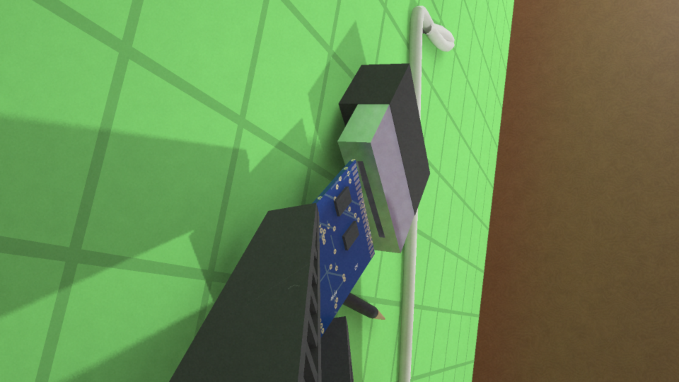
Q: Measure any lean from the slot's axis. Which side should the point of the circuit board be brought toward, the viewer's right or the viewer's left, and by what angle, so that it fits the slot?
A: The viewer's left, 8°
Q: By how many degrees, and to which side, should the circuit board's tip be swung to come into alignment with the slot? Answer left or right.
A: 8 degrees, left
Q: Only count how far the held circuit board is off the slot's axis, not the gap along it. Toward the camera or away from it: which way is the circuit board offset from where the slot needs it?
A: Toward
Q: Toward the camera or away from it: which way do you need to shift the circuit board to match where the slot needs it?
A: Away
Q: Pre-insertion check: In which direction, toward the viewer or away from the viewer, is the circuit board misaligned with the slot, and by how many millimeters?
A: Toward the viewer, 9.0 mm
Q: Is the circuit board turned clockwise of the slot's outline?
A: No.
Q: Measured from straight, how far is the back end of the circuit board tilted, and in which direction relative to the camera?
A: 10°, toward the camera
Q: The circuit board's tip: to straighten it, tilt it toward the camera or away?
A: Toward, by 10°.
